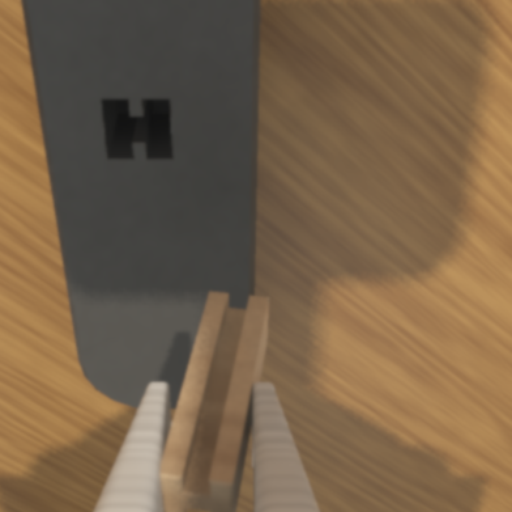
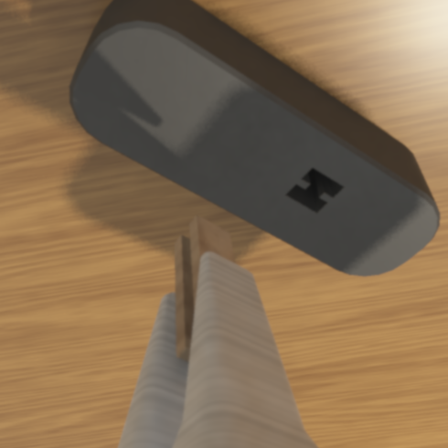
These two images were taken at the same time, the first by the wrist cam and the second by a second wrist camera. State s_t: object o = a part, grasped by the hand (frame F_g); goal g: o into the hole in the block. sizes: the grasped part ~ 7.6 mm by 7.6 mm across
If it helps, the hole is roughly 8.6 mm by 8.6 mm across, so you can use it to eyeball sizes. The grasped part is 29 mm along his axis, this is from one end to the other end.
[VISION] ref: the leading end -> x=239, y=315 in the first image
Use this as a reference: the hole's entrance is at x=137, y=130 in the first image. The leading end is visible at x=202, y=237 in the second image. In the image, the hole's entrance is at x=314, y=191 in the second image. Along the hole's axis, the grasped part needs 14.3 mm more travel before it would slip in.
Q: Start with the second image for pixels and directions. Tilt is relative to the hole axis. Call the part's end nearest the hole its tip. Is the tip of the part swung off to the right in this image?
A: No.

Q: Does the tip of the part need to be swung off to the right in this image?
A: Yes.

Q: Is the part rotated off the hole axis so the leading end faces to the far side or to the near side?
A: far side

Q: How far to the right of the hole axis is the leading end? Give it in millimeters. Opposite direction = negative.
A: -23

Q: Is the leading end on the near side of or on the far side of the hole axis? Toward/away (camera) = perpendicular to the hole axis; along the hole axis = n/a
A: near side

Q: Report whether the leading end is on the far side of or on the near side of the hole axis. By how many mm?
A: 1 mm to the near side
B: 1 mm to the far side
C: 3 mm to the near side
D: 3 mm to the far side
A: C
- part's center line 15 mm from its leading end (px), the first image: x=219, y=401
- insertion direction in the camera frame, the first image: [0.00, -0.61, 0.79]
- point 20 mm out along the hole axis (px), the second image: x=328, y=259
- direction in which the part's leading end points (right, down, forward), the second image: [-0.08, -0.50, 0.86]
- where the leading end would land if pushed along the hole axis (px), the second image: x=204, y=190
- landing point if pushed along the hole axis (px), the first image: x=238, y=249

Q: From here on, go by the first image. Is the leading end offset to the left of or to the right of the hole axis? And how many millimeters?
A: 15 mm right

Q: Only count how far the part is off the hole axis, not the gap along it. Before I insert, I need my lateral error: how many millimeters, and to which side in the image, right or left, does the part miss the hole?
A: 15 mm, right
